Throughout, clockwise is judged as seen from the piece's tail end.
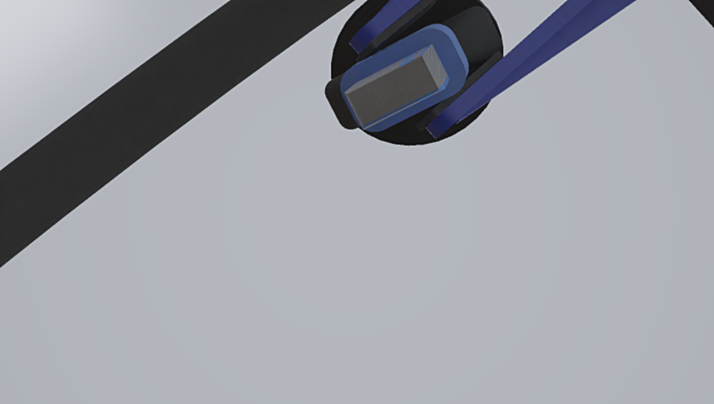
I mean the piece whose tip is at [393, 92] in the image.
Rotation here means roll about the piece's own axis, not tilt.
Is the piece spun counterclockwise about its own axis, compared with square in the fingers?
Yes

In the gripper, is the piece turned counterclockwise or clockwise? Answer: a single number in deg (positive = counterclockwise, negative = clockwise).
+16
